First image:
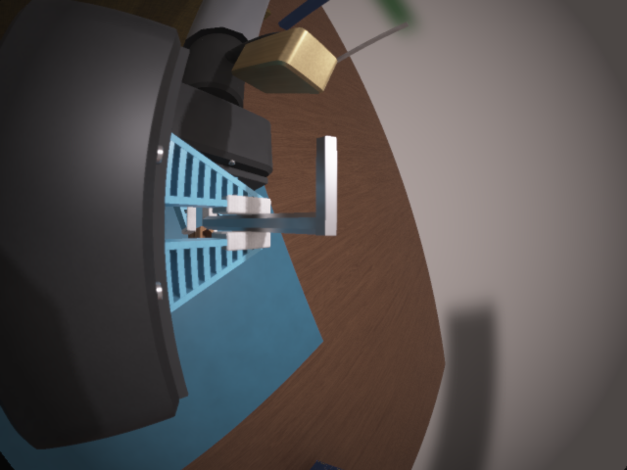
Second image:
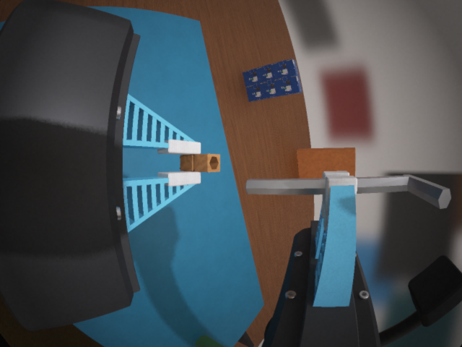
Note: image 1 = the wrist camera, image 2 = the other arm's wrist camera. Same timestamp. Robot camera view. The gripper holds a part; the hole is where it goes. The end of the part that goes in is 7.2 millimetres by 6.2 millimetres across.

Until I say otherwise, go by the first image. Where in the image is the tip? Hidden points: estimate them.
(207, 222)
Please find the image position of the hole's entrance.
(207, 235)
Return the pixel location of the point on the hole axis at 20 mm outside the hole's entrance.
(222, 230)
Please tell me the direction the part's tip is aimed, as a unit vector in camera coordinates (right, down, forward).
[-0.81, -0.01, 0.59]
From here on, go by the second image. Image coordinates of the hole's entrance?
(214, 163)
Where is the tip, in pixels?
(247, 186)
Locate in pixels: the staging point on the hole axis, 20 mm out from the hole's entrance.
(246, 163)
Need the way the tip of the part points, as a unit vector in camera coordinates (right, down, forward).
[-0.92, 0.03, 0.39]
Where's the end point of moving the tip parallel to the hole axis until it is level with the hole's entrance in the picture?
(210, 183)
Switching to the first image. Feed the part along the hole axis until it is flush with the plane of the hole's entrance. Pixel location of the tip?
(192, 229)
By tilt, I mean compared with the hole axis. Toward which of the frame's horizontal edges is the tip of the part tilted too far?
Toward the top edge
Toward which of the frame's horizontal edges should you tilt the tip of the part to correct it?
Toward the bottom edge
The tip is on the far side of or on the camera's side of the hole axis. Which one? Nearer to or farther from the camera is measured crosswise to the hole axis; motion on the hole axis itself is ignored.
Camera's side
